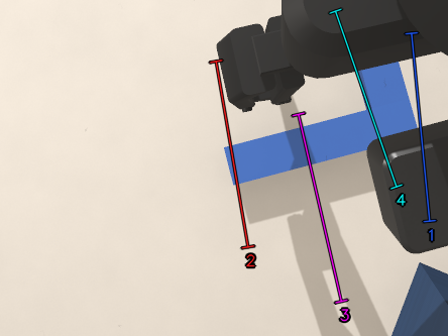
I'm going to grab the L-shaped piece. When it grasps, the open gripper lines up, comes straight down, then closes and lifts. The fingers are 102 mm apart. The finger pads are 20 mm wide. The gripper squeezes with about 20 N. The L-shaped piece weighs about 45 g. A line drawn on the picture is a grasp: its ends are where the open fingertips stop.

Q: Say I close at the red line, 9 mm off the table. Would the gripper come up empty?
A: No.
